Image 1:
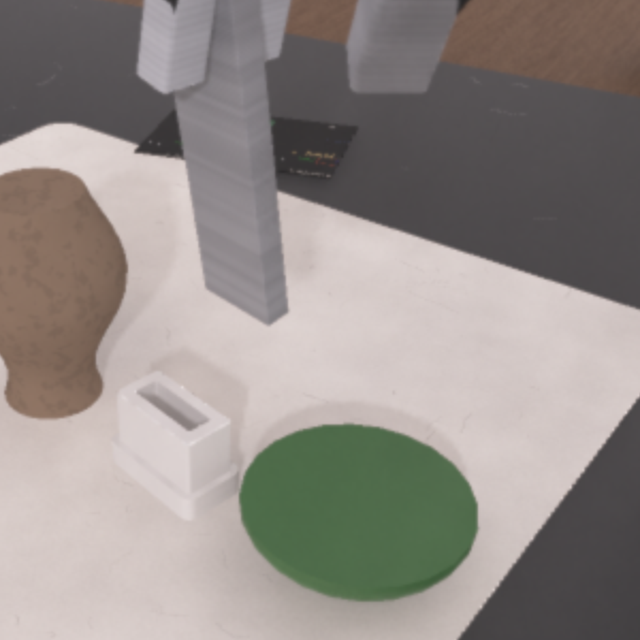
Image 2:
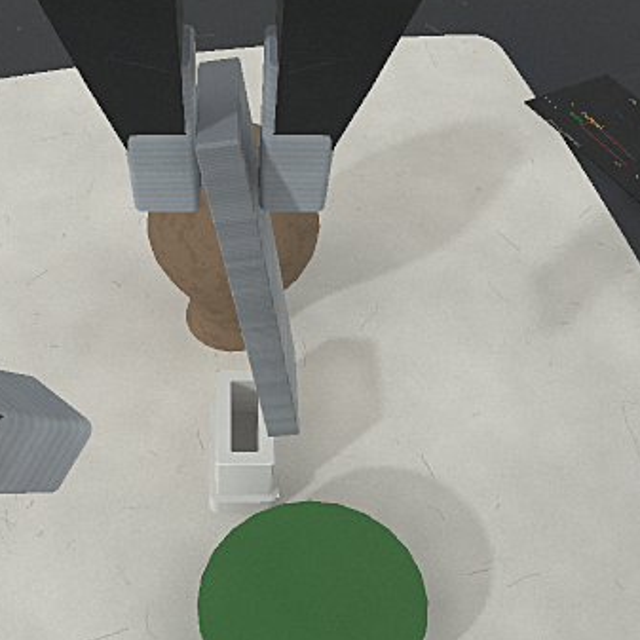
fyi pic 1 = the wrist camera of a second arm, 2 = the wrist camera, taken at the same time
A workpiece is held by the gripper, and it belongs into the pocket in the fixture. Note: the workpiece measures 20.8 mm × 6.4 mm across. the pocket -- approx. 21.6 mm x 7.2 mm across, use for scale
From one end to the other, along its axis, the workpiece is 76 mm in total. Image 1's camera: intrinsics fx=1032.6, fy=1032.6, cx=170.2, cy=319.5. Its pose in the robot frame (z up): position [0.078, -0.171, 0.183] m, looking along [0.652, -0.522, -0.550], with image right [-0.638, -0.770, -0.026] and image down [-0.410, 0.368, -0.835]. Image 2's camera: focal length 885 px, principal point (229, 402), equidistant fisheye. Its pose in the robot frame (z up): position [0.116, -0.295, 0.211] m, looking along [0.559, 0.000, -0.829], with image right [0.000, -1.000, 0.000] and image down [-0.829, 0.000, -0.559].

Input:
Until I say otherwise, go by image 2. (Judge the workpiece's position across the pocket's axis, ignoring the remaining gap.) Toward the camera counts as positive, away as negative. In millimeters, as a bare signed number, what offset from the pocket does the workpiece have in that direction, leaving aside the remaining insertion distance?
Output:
18
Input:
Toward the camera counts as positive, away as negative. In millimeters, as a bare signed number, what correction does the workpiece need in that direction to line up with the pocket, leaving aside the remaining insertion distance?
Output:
-18
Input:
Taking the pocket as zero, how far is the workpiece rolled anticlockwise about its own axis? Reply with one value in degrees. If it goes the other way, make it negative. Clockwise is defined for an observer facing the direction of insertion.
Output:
0
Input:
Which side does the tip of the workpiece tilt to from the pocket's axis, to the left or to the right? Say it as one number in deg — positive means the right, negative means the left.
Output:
9
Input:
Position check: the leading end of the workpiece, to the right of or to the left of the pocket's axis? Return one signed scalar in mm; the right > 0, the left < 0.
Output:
8
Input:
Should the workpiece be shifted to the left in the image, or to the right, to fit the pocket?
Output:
It should be shifted to the left.
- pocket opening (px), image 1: (172, 405)
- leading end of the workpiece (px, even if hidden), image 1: (246, 301)
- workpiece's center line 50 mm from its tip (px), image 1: (220, 101)
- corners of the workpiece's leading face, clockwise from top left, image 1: (207, 289), (225, 278), (287, 313), (268, 326)
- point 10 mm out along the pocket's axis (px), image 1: (171, 373)
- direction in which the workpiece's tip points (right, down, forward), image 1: [0.15, 0.76, 0.63]
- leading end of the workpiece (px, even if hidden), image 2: (282, 394)
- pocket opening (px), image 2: (244, 415)
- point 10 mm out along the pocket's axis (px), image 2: (244, 392)
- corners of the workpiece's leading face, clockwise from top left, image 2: (267, 356), (293, 354), (297, 434), (270, 436)
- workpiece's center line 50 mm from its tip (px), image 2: (245, 224)
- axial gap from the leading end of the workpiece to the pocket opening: 37 mm
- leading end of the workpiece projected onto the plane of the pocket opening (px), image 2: (274, 479)
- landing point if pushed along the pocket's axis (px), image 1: (244, 428)
